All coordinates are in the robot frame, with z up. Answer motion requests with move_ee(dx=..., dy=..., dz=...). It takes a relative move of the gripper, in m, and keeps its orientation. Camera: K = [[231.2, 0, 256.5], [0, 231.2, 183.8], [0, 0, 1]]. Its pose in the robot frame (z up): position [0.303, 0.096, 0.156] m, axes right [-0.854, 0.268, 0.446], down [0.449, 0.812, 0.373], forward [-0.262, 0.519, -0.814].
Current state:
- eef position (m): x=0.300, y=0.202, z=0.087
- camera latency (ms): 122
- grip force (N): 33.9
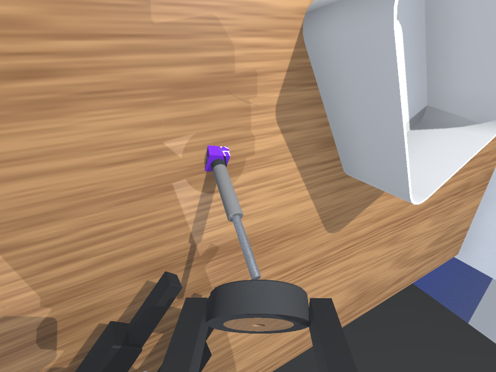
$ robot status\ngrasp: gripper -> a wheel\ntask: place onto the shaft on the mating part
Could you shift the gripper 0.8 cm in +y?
move_ee(dx=0.000, dy=0.008, dz=0.000)

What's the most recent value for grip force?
33.9 N
